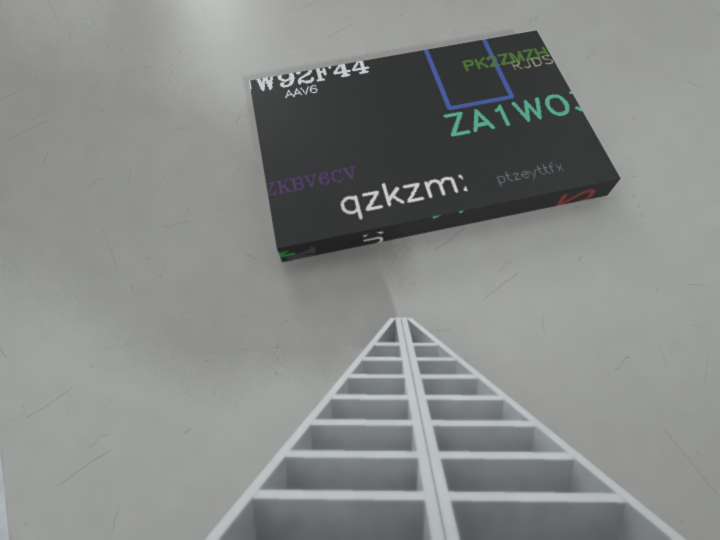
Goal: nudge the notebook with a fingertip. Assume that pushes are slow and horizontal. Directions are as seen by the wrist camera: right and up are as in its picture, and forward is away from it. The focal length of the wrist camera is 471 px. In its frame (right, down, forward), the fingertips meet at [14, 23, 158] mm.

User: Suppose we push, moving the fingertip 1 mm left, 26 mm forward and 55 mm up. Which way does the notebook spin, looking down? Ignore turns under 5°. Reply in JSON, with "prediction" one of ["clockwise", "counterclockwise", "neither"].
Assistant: {"prediction": "clockwise"}

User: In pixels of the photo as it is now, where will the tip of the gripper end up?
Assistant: [391, 186]

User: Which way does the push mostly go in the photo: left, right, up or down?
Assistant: up

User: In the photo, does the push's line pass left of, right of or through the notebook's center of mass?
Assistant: Left of it
